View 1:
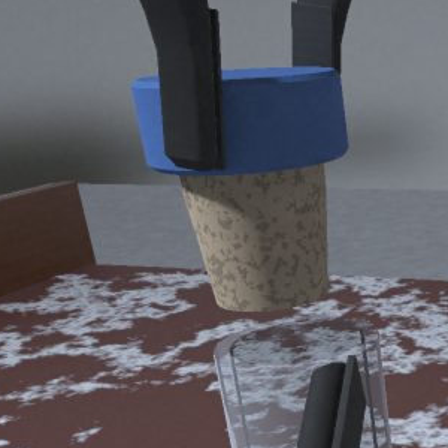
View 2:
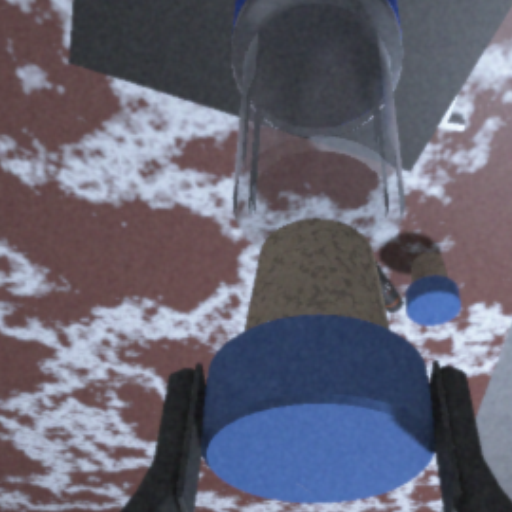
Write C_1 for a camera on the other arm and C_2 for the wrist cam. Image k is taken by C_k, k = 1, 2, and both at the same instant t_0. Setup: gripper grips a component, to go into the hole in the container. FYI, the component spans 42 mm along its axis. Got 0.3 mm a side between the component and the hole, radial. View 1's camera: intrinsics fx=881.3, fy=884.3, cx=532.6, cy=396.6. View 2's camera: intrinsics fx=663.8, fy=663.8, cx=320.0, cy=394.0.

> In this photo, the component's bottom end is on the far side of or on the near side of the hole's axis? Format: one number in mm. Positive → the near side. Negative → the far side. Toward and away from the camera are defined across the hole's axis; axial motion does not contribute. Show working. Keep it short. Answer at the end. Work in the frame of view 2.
View 2: tip at x=316, y=261, hole at x=318, y=209
View 1: tip at x=273, y=294, hole at x=297, y=341
Let g be the gap along the axis, d the offset away from view 2's camera, and s the offset to the right in view 2
s ≈ -0.5 mm
In view 2 it looks 9.7 mm out along the axis: 0.68 g + 0.74 d = 9.7
In view 1 it looks 9.9 mm out along the axis: 0.95 g + 0.18 d - 0.27 s = 9.9
Solving: g = 9.4 mm, d = 4.4 mm
=> -4.4
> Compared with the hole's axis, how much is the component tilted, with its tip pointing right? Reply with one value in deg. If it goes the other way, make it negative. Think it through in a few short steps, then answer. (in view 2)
Tip at x=316, y=261
30 mm back along its center line: x=317, y=394
If it were straight, that would be at x=317, y=394
The difference has a component of 0.0 px left
At about 5.94 px/mm, that's 0.0 / 5.94 = 0.0 mm
Its back end leans asin(0.0 / 30) = 0° that way
=> 0
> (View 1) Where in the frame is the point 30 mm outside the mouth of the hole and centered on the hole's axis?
x=275, y=194
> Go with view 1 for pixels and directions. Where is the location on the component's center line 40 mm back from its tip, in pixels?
x=239, y=87
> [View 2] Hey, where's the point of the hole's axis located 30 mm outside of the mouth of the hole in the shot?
x=320, y=333
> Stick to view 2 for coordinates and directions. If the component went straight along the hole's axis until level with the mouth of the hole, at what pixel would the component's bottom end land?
x=316, y=226
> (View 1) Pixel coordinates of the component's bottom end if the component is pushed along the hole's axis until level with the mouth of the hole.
x=280, y=338
